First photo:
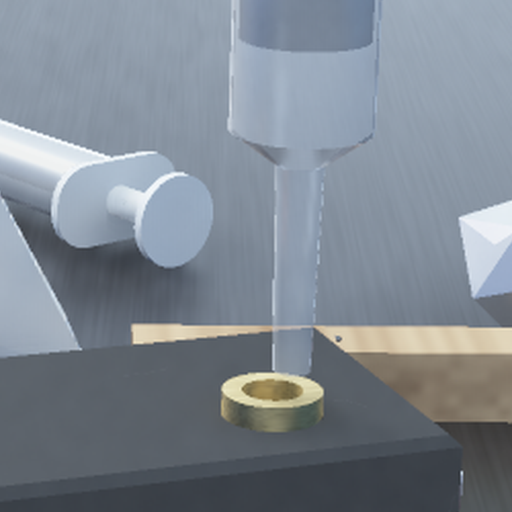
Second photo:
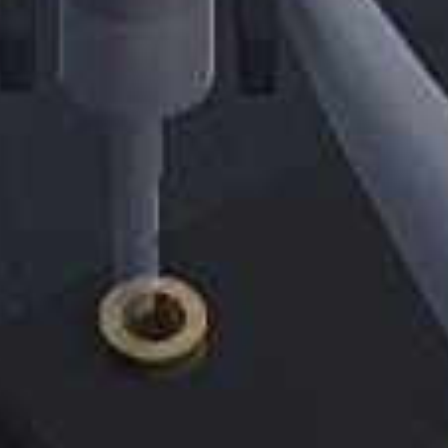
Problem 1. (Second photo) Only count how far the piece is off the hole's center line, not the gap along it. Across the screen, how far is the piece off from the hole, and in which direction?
2 mm to the left
